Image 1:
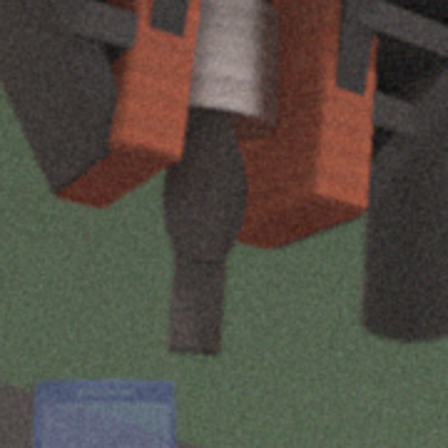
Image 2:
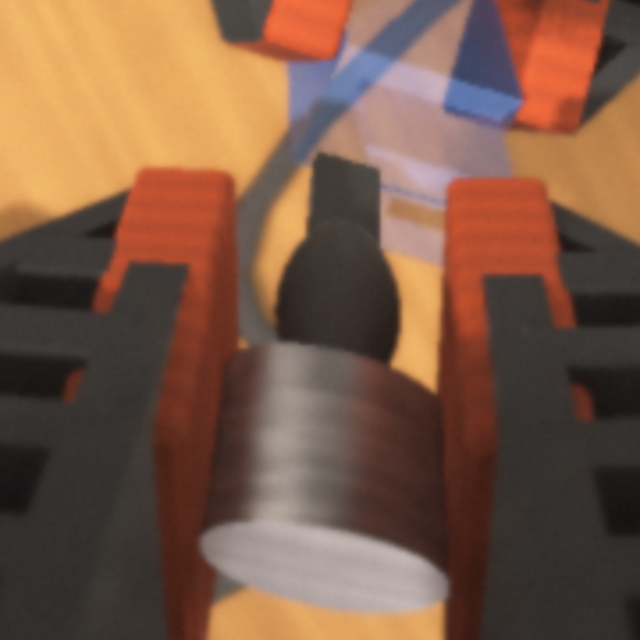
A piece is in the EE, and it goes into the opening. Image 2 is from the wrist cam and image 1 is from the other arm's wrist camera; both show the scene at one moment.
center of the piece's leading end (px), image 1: (193, 352)
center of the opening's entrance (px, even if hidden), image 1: (105, 391)
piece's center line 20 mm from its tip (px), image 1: (208, 136)
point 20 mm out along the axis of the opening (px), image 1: (106, 179)
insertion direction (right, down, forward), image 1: [0.00, 0.94, -0.34]
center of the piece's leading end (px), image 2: (346, 167)
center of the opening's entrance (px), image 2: (419, 215)
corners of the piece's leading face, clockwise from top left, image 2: (317, 149), (381, 168), (374, 183), (311, 165)
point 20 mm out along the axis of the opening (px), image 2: (451, 425)
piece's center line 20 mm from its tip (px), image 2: (335, 374)
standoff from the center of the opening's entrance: 2.4 mm
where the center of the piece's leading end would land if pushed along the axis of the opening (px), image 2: (344, 145)
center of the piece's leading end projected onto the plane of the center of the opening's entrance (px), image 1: (193, 380)
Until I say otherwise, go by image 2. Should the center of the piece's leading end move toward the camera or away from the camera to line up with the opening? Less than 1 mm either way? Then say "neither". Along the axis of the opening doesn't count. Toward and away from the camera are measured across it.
away
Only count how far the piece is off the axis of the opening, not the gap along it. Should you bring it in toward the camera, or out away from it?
Out away from it
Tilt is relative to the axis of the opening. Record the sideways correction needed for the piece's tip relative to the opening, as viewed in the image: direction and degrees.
Left, 5°
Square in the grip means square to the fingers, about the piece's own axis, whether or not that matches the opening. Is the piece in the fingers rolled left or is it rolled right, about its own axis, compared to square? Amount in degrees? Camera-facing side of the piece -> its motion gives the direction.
right, 18°
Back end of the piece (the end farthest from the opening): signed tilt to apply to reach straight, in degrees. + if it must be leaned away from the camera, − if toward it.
3°
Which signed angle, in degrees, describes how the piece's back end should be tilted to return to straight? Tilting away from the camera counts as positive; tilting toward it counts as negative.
+3°
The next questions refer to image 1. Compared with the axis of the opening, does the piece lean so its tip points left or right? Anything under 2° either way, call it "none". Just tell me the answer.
left
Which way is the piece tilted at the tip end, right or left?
Left
